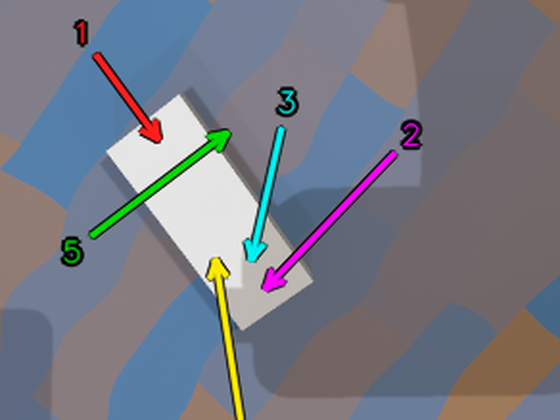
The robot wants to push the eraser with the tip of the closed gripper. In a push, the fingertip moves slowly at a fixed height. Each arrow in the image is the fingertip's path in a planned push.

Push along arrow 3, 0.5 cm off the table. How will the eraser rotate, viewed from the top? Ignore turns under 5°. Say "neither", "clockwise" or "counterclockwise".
clockwise
